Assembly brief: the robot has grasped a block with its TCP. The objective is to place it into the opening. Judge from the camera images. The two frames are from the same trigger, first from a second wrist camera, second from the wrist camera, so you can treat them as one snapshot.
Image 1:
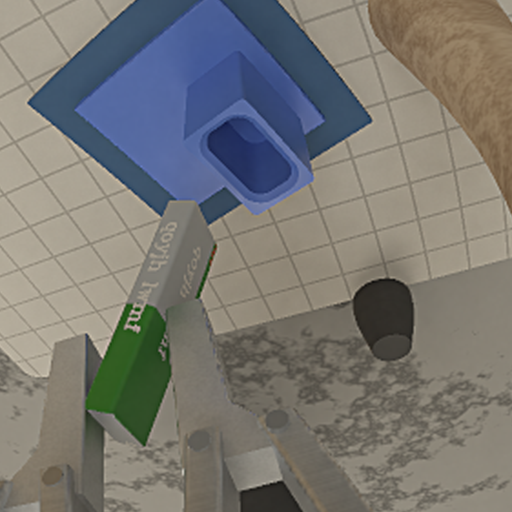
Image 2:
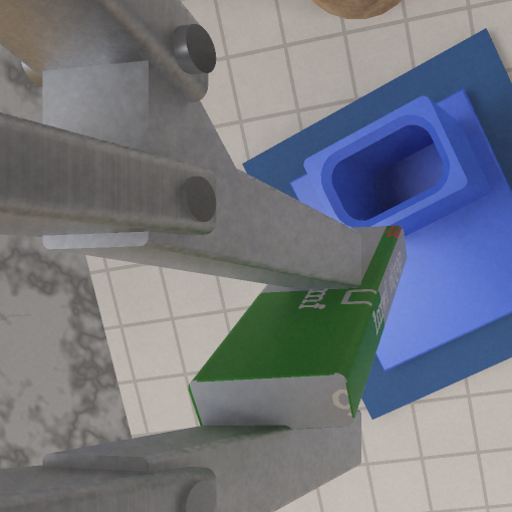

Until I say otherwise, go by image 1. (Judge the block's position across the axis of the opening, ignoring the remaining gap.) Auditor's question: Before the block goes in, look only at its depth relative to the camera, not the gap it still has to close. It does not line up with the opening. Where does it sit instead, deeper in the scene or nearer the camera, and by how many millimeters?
Deeper in the scene, 5.3 mm

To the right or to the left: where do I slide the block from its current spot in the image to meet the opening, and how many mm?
To the right, 16.5 mm

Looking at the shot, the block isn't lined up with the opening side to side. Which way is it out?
Left

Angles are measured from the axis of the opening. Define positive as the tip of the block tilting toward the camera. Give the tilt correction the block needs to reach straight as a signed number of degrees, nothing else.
-13

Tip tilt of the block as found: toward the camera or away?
As found, the tip is tilted 13° toward the camera.

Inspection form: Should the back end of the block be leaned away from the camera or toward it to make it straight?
The back end should be leaned 13° toward the camera.

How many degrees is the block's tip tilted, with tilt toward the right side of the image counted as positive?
16°

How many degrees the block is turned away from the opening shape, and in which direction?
24° clockwise

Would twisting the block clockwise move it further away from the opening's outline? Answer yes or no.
Yes

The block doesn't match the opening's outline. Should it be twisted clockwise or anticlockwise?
anticlockwise
